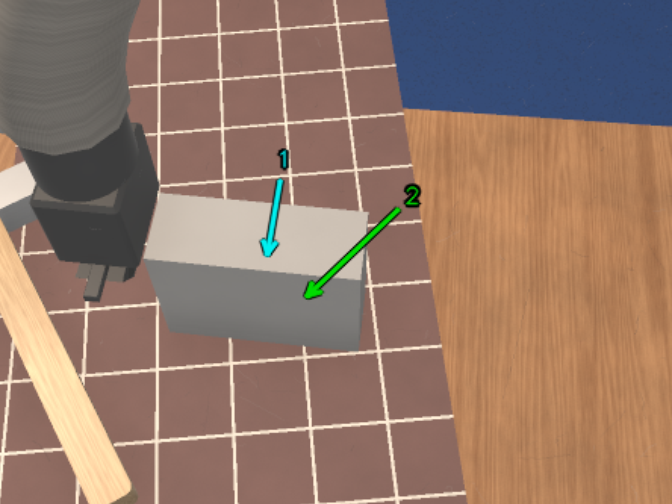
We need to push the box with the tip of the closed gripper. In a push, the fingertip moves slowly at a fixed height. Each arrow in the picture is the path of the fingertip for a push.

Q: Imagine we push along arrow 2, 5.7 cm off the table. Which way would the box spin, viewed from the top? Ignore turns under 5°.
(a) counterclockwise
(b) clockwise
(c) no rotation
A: b
